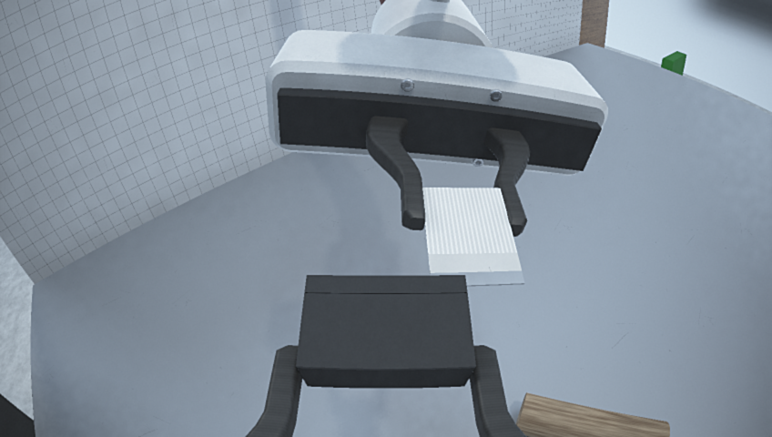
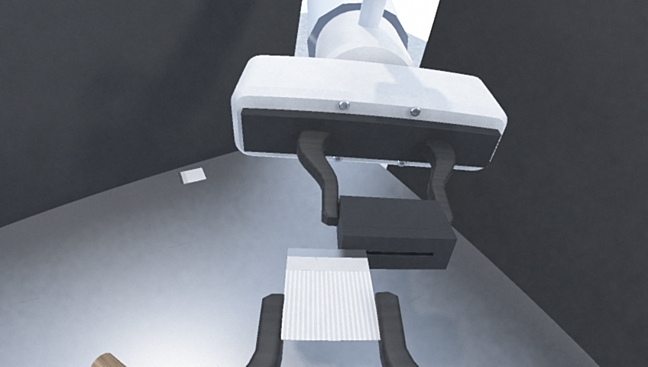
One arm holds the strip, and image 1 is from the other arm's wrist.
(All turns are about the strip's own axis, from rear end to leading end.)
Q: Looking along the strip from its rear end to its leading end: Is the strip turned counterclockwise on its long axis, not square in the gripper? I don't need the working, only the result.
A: No
